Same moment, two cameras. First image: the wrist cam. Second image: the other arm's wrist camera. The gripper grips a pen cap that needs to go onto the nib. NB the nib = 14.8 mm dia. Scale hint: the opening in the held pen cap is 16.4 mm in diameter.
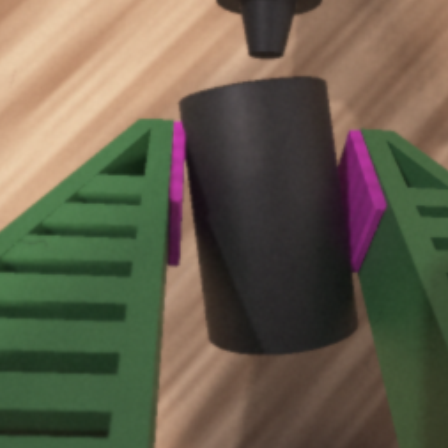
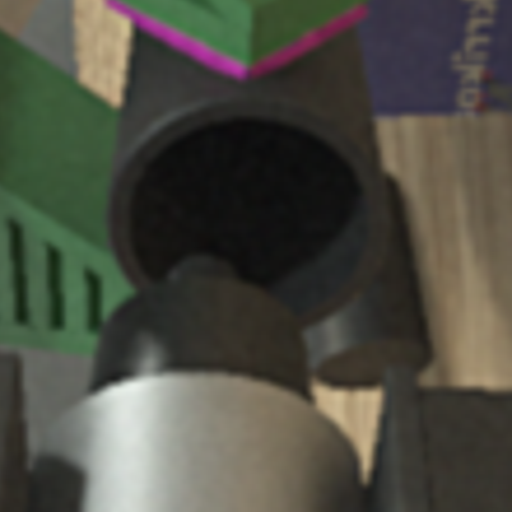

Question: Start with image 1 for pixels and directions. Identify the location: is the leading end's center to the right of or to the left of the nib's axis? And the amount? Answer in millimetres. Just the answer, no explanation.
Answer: 1.7 mm left

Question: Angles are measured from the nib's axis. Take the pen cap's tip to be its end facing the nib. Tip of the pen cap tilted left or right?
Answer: Left

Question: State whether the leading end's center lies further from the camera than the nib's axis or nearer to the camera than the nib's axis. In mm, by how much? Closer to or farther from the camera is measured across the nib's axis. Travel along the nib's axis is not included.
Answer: 2.7 mm further

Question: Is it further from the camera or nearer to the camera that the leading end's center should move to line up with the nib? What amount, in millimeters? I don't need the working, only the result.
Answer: 2.7 mm nearer

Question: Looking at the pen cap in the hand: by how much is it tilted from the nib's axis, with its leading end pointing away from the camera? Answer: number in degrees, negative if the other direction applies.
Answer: -1.5
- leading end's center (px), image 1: (251, 91)
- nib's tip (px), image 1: (266, 55)
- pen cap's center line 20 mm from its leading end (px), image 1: (271, 243)
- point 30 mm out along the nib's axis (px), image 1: (256, 295)
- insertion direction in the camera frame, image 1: [0.04, -1.00, 0.03]
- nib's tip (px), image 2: (203, 281)
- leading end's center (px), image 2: (248, 225)
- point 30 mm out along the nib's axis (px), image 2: (209, 30)
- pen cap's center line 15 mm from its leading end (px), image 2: (246, 124)
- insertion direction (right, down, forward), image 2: [-0.04, 0.72, -0.69]
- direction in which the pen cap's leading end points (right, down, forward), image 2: [-0.04, 0.59, -0.80]
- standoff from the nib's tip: 4.2 mm
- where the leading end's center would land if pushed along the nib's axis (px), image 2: (248, 267)
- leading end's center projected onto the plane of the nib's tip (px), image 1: (252, 59)

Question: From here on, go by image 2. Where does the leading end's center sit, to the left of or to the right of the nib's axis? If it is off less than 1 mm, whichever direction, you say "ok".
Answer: right

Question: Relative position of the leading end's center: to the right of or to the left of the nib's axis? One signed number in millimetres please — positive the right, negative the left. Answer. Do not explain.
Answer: 2.9

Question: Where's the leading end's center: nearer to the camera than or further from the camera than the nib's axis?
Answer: nearer

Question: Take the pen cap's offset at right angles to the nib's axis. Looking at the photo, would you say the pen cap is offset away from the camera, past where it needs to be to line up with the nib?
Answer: No
